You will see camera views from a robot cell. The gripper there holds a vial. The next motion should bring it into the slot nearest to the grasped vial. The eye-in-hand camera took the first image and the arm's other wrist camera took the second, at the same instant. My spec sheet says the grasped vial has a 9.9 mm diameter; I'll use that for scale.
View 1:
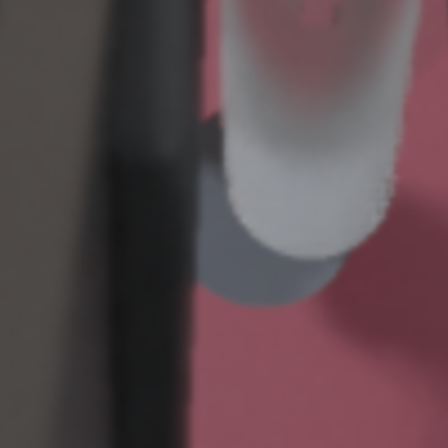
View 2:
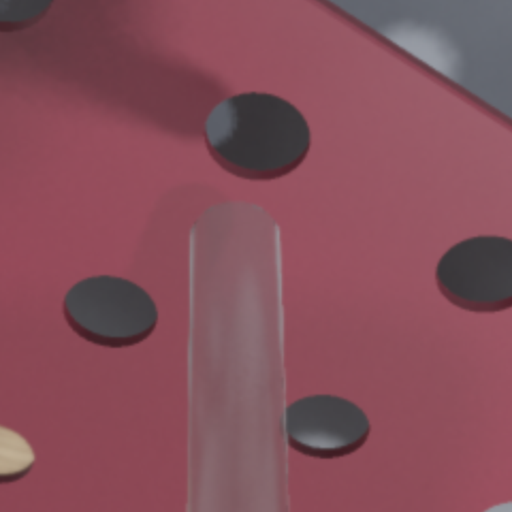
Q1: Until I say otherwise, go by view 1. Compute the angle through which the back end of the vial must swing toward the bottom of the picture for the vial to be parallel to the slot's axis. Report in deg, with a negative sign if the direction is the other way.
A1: +6

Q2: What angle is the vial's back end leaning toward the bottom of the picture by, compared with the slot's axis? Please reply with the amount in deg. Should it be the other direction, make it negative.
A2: -6
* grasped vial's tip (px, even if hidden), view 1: (310, 174)
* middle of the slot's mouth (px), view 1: (262, 202)
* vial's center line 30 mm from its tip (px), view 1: (316, 43)
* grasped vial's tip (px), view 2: (235, 230)
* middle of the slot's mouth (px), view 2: (257, 137)
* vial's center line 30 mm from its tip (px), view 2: (237, 445)
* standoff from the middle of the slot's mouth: 17.7 mm
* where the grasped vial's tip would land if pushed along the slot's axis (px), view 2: (247, 135)
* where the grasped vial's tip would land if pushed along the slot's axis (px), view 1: (280, 206)

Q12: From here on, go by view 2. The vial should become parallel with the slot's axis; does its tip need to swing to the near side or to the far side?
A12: far side
